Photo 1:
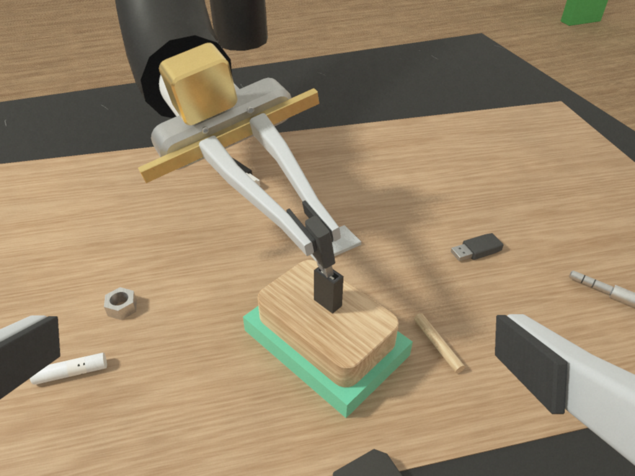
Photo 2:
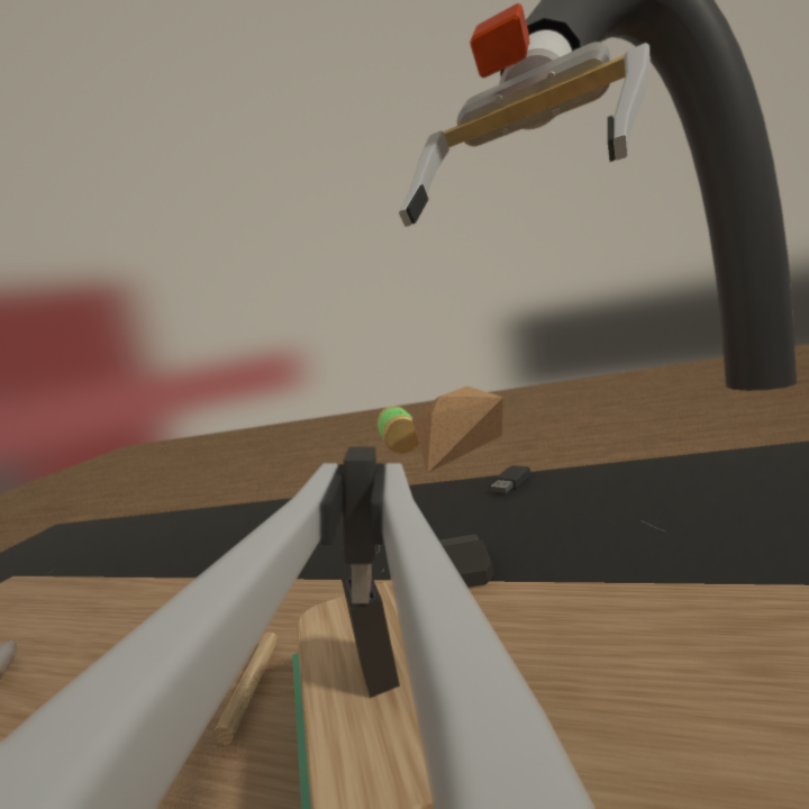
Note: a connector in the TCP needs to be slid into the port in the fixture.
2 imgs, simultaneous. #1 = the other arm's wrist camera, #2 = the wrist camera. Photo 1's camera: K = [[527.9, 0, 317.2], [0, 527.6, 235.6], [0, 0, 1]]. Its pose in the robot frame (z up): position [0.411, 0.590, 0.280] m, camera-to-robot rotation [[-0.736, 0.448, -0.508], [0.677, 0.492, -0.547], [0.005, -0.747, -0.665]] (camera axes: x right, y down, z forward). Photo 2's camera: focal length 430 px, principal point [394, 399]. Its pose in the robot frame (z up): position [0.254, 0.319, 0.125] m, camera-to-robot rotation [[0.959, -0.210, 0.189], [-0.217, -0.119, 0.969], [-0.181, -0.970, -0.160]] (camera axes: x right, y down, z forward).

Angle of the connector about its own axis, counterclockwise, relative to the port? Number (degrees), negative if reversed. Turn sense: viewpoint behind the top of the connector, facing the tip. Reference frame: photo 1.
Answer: -16

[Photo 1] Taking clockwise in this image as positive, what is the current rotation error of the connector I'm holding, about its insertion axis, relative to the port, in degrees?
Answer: +16°

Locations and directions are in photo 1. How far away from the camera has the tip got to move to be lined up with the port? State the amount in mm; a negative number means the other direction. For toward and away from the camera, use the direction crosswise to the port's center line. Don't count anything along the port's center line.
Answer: -1.7

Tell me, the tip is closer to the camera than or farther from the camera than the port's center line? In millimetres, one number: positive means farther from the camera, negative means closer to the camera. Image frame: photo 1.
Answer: 1.7

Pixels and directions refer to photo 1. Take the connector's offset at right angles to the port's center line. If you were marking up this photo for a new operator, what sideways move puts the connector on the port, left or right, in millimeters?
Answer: Right, 2.0 mm

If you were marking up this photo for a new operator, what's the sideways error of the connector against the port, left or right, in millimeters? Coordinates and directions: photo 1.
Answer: Left, 2.0 mm

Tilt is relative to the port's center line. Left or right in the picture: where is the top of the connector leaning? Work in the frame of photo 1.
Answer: Left

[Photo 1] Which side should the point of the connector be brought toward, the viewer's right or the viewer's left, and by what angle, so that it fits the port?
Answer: The viewer's left, 7°

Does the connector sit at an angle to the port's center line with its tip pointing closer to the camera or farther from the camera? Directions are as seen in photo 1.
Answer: farther

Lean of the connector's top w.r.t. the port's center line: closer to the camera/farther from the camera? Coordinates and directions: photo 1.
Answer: closer
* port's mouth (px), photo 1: [328, 273]
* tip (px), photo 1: [325, 270]
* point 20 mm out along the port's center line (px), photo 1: [329, 248]
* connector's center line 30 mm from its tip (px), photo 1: [319, 237]
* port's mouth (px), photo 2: [360, 588]
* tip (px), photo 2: [362, 591]
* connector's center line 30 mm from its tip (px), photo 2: [360, 486]
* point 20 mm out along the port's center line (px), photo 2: [346, 523]
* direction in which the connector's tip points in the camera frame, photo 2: [0.00, 0.99, 0.12]
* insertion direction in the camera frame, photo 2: [0.18, 0.97, 0.16]
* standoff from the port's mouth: 0.7 mm
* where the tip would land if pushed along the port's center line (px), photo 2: [362, 593]
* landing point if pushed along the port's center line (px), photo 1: [325, 270]

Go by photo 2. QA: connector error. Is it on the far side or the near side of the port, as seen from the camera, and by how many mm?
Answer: Near side, 2.6 mm
